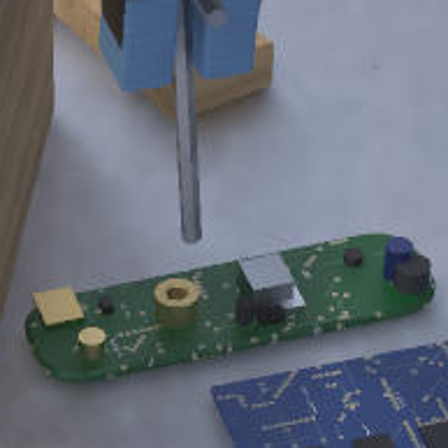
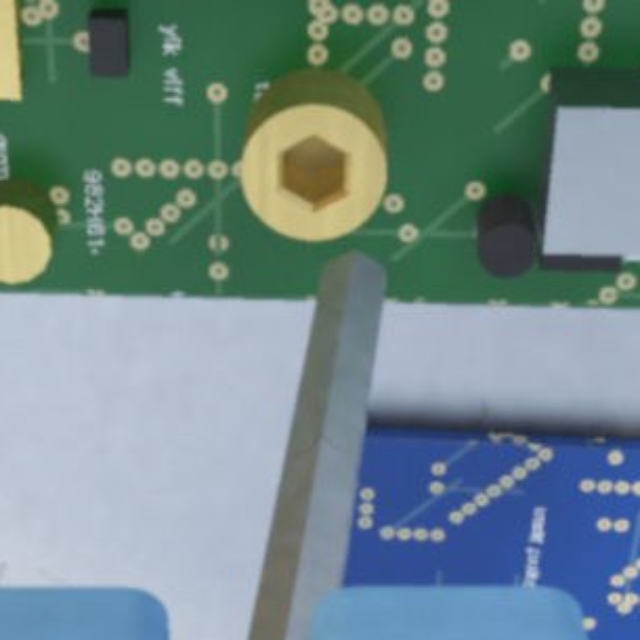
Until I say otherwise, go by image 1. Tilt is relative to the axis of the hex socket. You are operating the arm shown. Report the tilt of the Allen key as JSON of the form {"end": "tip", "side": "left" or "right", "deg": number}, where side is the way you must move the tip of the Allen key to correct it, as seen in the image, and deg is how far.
{"end": "tip", "side": "left", "deg": 4}
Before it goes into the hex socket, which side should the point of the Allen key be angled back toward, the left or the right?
It should be angled back toward the left.
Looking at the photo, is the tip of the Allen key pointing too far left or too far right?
It's pointing too far right.
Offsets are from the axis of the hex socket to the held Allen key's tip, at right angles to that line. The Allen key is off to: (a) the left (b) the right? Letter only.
b
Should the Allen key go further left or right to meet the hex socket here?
left
